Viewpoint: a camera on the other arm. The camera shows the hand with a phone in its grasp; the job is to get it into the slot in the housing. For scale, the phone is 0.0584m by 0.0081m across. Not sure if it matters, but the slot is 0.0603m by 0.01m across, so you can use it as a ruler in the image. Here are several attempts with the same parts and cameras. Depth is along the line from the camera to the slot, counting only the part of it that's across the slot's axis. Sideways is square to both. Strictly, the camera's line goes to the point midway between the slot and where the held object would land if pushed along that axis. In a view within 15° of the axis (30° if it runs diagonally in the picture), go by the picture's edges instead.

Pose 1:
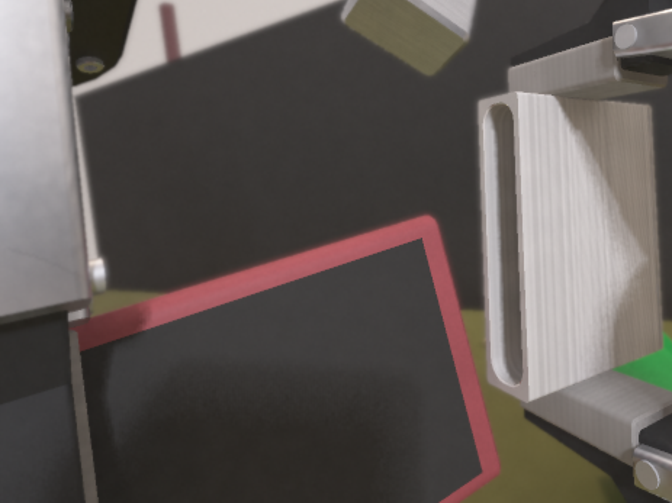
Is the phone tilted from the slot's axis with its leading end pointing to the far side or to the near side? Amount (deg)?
6° to the near side
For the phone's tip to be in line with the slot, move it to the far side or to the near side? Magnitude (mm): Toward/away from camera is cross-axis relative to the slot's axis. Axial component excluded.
14.2 mm to the near side
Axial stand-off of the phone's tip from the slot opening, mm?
5.6 mm

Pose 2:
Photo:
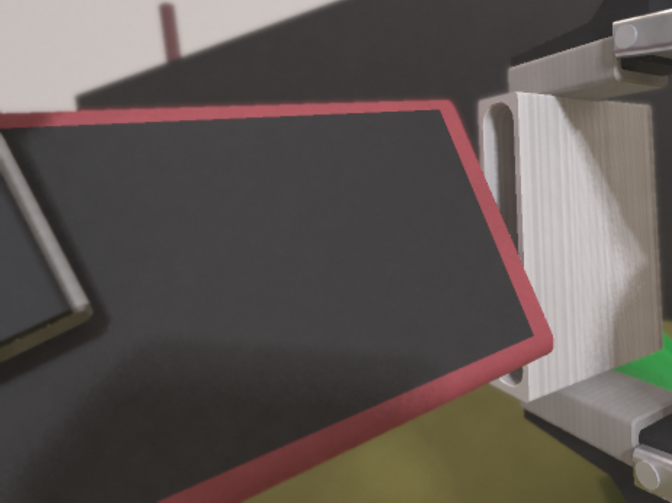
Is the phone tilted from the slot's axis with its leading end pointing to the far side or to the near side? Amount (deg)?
0°
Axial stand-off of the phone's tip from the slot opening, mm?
2.8 mm

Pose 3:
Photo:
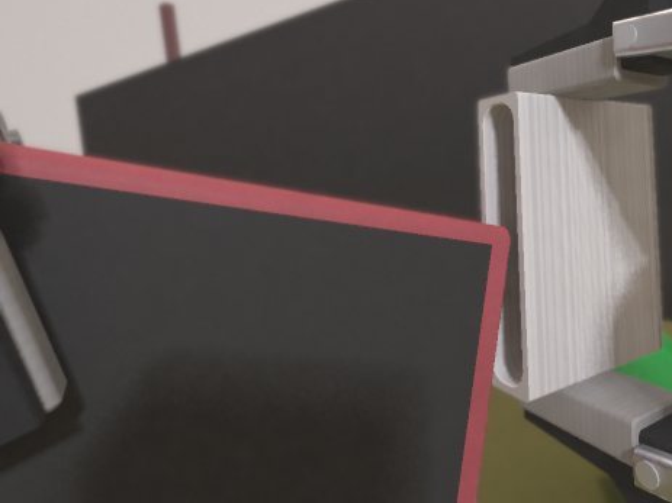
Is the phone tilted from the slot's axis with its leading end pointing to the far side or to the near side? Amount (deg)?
1° to the near side
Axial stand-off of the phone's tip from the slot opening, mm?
6.3 mm

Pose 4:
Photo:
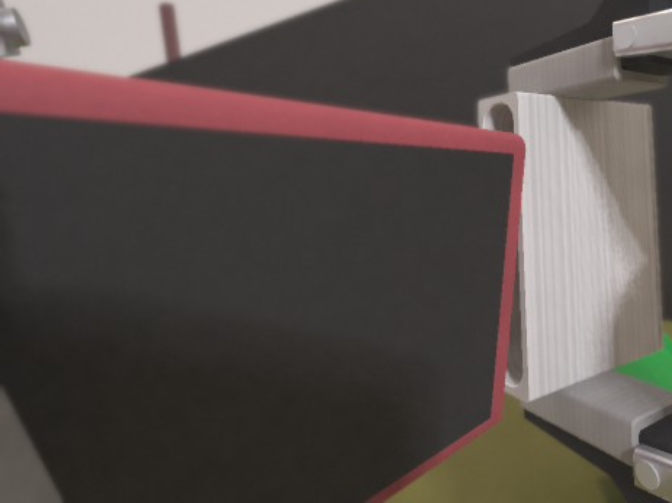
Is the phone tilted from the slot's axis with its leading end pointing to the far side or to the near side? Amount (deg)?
17° to the far side
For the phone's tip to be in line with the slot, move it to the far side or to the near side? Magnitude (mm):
3.8 mm to the far side
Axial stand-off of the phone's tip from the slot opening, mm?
5.2 mm
